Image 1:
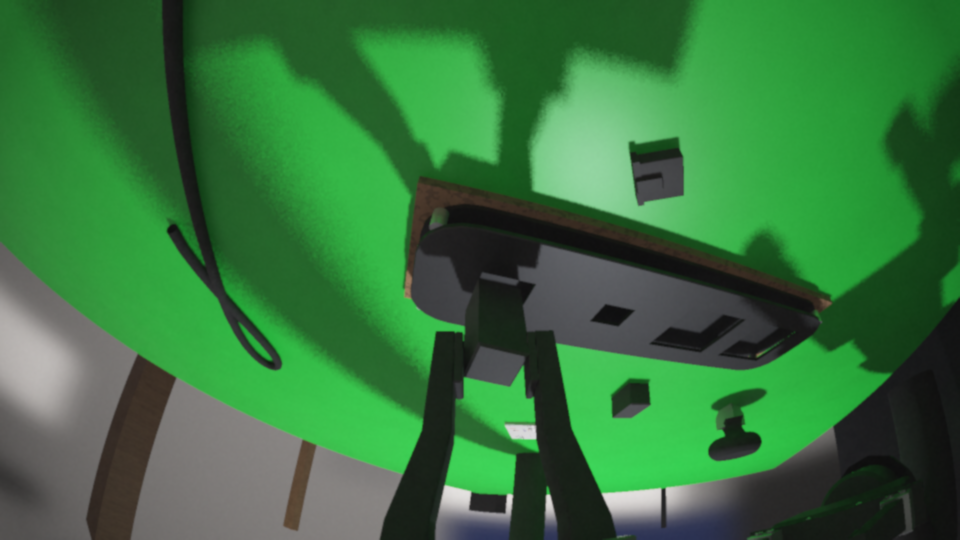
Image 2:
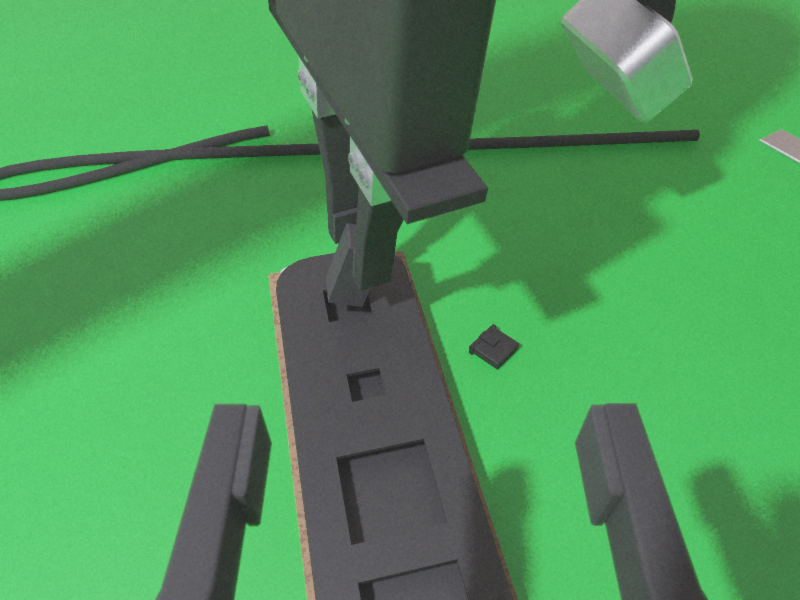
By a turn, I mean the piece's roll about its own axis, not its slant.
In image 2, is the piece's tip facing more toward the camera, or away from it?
away
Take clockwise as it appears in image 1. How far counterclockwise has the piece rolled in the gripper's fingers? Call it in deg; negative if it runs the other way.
-19
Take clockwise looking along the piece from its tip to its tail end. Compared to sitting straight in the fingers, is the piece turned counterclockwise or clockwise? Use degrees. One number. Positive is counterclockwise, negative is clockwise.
19
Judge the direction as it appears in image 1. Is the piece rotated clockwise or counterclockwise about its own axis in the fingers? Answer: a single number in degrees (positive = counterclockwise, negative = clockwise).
-19
